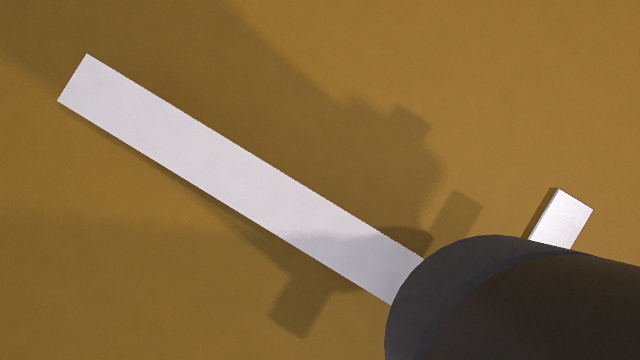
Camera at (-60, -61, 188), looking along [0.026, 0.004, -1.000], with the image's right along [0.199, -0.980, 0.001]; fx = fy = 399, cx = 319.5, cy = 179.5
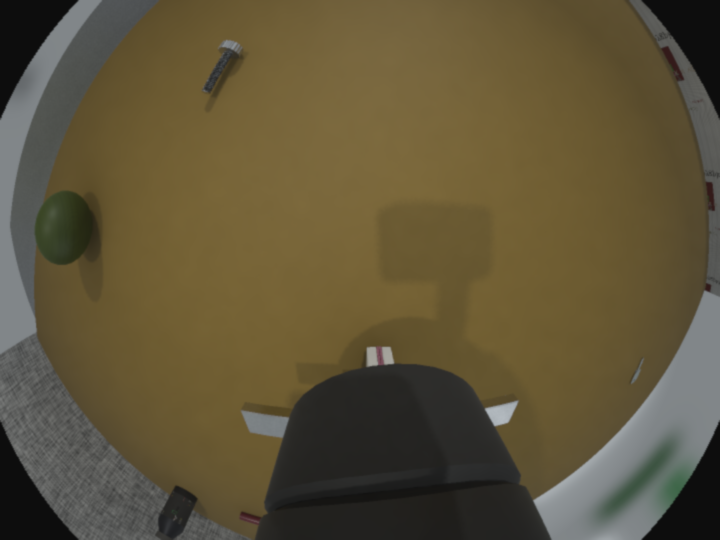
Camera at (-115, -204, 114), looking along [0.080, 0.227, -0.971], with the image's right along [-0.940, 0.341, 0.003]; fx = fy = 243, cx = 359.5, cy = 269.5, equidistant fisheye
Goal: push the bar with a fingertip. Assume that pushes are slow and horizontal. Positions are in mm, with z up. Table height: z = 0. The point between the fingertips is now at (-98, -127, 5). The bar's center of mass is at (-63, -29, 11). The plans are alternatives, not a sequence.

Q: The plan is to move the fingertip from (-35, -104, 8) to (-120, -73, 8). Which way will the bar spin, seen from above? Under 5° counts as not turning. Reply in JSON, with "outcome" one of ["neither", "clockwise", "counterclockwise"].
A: {"outcome": "clockwise"}

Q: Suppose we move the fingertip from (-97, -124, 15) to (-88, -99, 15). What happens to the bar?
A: It slides along with almost no turn.

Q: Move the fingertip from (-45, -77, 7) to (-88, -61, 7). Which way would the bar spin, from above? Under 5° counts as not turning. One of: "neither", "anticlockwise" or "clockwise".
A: clockwise

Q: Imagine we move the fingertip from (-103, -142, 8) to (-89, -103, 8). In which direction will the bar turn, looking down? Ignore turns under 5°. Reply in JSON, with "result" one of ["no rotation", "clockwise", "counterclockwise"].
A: {"result": "no rotation"}

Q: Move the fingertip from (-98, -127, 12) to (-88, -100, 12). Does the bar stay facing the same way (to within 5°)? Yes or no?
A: Yes

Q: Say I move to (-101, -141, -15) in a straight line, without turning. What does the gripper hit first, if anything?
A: The table
